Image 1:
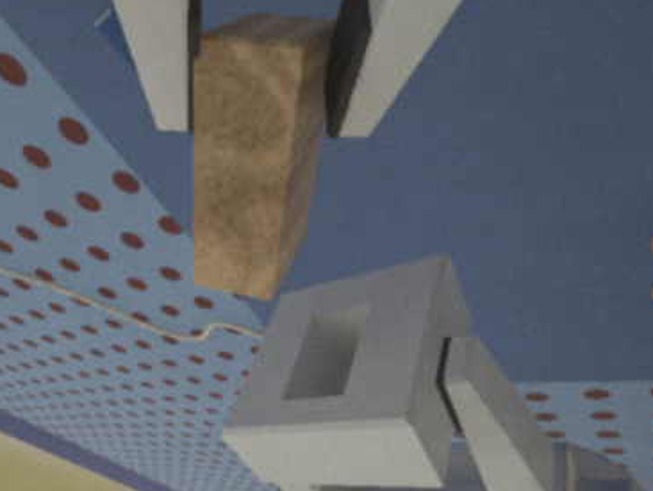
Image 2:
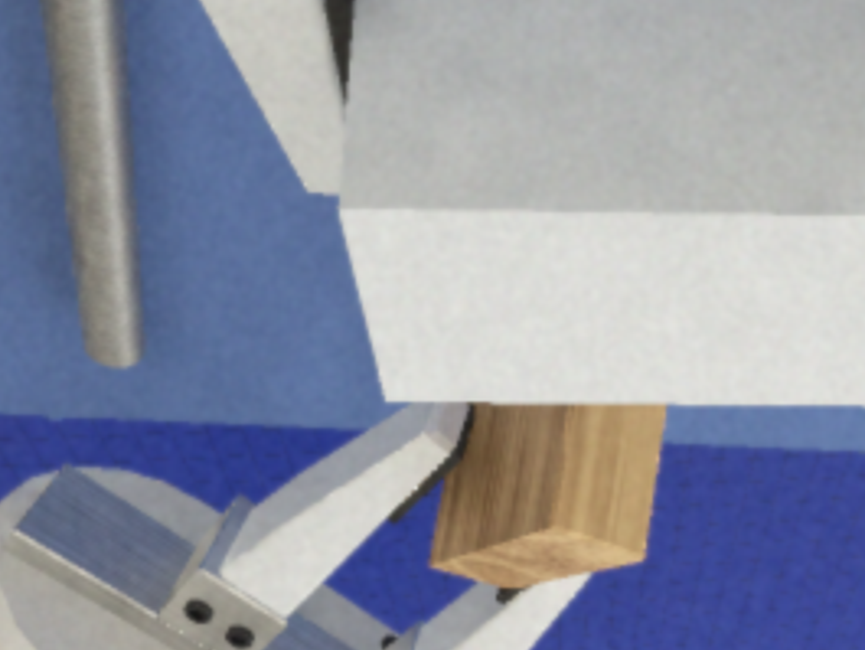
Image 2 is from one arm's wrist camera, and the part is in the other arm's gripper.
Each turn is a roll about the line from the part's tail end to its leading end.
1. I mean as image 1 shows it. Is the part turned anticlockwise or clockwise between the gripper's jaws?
clockwise

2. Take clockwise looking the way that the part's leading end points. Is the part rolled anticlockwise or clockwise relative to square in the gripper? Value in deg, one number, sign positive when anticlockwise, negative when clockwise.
-20
